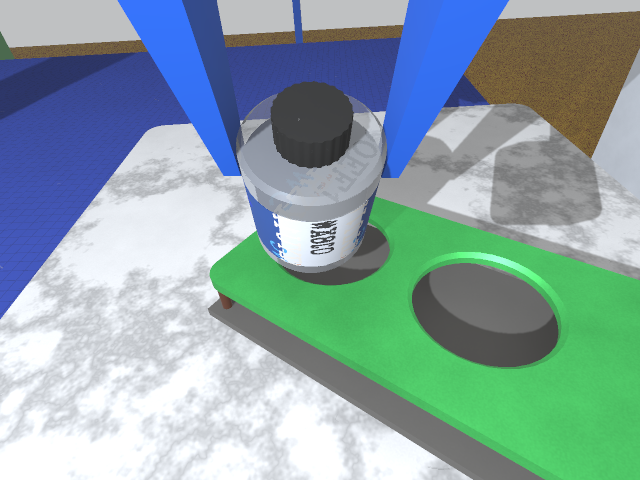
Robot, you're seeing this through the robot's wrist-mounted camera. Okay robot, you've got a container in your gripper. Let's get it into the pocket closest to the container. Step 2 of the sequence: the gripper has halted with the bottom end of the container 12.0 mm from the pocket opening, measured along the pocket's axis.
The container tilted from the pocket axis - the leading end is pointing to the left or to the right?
left

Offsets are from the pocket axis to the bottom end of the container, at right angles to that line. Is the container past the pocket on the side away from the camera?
No

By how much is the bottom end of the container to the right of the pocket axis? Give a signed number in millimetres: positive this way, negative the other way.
-10

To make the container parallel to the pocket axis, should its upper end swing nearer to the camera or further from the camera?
further

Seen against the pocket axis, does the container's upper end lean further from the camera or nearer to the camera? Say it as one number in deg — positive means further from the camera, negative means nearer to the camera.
-24
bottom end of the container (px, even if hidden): (311, 224)
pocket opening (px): (332, 240)
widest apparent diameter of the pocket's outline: 115 px
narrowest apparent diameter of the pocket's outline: 74 px
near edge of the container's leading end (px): (312, 270)
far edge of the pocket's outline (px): (329, 207)
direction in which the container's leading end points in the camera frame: [-0.02, 0.44, 0.90]
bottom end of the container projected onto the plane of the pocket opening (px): (312, 243)
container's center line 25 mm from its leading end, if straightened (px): (307, 179)
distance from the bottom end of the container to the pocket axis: 10 mm
